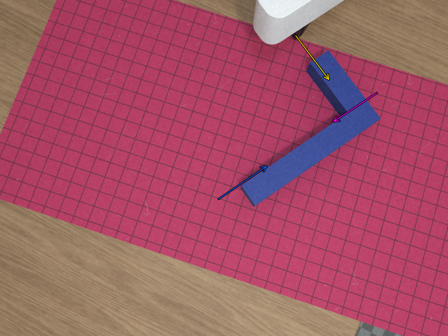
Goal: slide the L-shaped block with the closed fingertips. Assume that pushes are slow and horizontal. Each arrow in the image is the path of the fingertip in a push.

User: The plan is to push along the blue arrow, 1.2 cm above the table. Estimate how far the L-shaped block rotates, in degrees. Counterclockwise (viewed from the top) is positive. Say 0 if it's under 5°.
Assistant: 0
